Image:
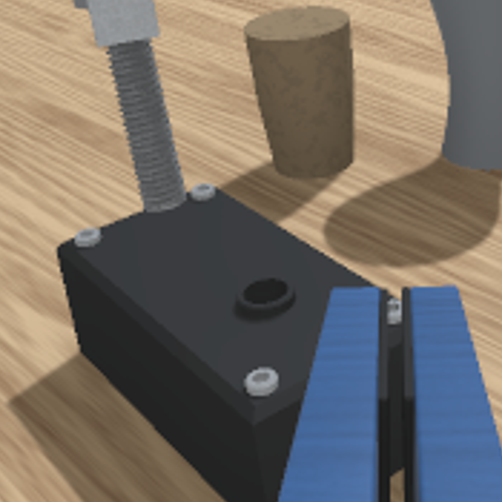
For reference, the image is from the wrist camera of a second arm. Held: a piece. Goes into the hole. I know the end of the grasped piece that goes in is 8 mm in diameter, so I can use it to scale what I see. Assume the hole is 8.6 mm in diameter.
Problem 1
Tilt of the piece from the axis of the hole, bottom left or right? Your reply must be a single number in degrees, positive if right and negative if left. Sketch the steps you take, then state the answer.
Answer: Bottom at (165, 203)
20 mm back along its center line: (140, 95)
If it were straight, that would be at (145, 98)
The difference has a component of 4.9 px left
At about 6.09 px/mm, that's 4.9 / 6.09 = 0.8 mm
Its top leans asin(0.8 / 20) = 2° that way, so its bottom points right
=> +2

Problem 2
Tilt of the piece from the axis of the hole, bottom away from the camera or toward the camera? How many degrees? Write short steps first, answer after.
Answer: If it were straight, the piece would be seen about 64° from end-on
It's seen about 71° from end-on
Its top leans 71 - 64 = 7° away from the camera, so its bottom points toward the camera
=> Toward, 7°
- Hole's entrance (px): (265, 291)
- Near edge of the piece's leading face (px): (165, 210)
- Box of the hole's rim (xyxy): [242, 278, 288, 304]
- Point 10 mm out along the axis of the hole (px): (258, 244)
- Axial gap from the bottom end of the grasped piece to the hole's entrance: 22.6 mm
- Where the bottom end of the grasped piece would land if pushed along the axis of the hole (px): (186, 312)
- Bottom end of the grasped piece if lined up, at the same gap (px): (248, 183)
